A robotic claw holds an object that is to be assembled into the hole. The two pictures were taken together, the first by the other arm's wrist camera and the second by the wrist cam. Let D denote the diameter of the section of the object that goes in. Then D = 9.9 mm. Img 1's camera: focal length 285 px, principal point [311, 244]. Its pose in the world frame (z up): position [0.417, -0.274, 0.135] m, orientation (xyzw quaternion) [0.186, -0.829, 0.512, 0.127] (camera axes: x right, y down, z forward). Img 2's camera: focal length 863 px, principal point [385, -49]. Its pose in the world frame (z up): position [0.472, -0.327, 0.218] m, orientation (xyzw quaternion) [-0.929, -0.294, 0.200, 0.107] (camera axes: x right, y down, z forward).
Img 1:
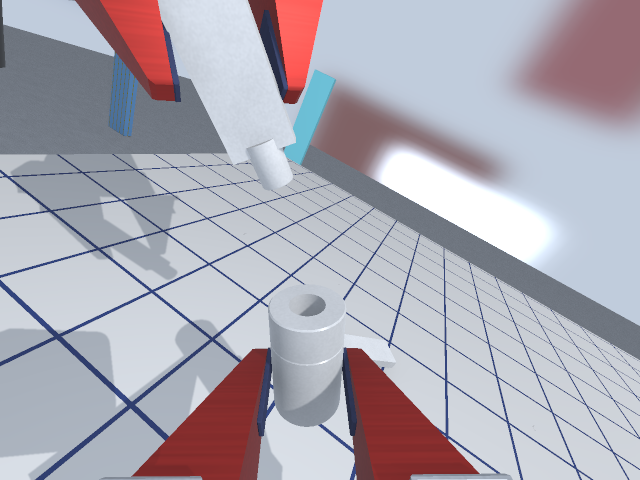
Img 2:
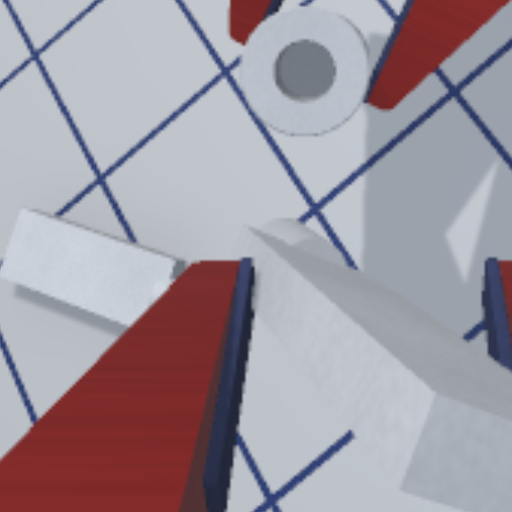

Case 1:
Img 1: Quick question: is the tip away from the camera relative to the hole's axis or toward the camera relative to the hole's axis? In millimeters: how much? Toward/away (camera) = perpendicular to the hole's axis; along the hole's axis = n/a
away, 21 mm
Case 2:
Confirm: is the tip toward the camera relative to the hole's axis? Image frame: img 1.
no
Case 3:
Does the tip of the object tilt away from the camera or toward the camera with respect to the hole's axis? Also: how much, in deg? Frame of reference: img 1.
away, 9°
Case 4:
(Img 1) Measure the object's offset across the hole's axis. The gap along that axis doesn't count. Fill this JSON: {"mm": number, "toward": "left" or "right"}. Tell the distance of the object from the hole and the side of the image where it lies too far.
{"mm": 8, "toward": "left"}
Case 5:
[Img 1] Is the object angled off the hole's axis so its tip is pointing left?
no
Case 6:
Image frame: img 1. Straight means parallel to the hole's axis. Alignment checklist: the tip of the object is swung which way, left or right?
right
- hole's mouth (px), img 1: [307, 304]
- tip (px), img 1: [278, 182]
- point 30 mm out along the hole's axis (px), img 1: [307, 200]
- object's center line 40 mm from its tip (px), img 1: [212, 25]
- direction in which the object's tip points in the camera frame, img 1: [0.32, 0.78, 0.54]
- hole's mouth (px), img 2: [304, 71]
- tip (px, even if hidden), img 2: [279, 255]
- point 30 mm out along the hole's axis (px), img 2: [287, 82]
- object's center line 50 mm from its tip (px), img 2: [450, 405]
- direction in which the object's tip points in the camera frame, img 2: [-0.38, 0.09, 0.92]
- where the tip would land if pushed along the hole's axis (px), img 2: [298, 208]
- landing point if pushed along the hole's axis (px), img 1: [281, 268]
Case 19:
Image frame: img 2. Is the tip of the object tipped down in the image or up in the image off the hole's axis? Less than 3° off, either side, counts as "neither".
neither
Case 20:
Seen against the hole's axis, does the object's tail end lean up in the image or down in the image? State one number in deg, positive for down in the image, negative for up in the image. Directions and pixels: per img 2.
-1
